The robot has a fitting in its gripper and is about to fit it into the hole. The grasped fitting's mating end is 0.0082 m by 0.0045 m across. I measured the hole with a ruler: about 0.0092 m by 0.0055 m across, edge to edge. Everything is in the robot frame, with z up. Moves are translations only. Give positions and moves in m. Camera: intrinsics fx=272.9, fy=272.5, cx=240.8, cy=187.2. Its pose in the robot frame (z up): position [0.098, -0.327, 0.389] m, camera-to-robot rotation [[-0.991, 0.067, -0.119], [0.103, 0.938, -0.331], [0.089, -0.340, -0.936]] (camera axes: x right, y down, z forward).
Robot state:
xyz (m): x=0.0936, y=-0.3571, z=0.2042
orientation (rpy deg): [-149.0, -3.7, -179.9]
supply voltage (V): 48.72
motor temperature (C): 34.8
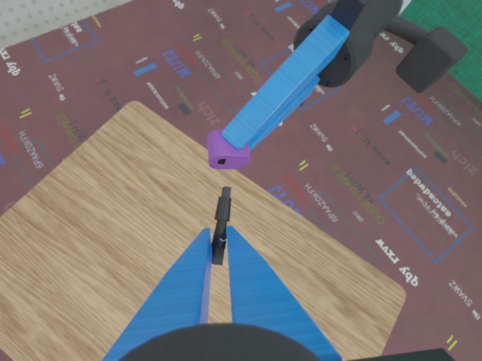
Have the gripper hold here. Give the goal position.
x=0.0936, y=-0.3571, z=0.2042
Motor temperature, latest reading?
34.8 C
